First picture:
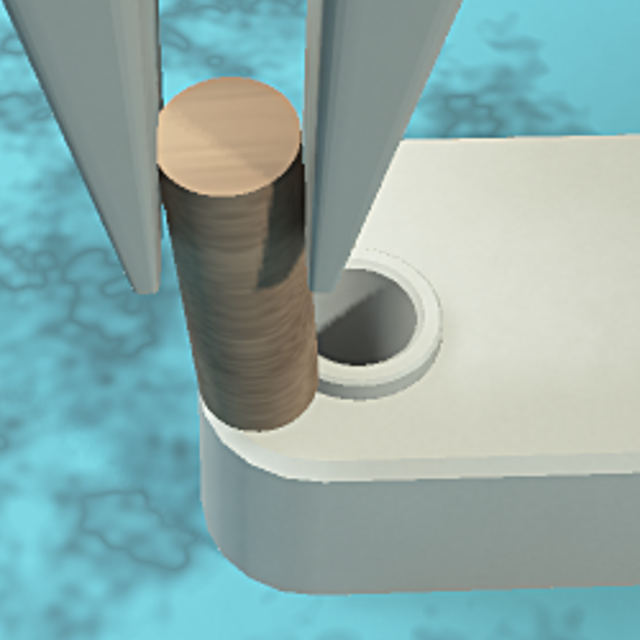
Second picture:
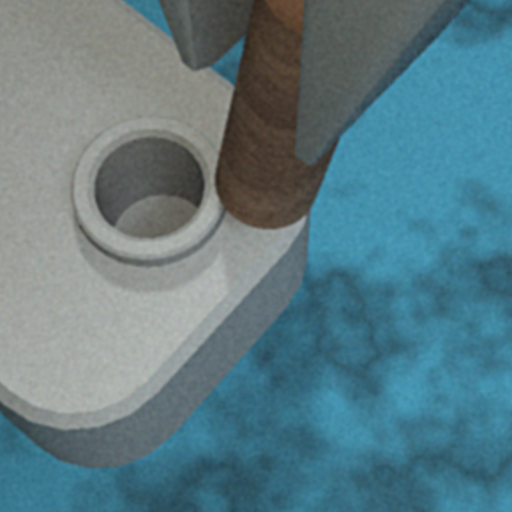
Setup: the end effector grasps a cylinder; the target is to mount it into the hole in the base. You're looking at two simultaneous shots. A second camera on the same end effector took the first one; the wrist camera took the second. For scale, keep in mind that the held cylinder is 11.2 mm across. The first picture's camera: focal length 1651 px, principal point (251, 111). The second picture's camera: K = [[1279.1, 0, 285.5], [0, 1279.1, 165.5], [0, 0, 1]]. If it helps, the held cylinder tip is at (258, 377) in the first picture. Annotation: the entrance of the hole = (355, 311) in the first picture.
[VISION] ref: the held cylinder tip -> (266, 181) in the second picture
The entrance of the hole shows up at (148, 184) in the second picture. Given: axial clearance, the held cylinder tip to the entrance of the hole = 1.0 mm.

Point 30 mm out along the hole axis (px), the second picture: (117, 45)
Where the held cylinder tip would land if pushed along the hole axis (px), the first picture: (258, 383)

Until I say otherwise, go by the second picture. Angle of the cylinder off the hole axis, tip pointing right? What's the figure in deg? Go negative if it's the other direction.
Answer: -8

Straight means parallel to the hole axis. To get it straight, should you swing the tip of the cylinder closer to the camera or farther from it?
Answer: farther

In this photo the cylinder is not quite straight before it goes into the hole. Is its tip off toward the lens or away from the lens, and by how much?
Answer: Toward the lens, 2°
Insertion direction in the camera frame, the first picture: [-0.01, 0.71, 0.70]
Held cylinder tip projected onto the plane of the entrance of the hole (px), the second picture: (266, 185)

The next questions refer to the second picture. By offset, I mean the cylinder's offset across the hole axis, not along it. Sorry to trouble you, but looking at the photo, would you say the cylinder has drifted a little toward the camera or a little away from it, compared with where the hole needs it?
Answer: toward

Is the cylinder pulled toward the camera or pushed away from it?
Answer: pulled
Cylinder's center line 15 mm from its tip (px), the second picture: (287, 114)
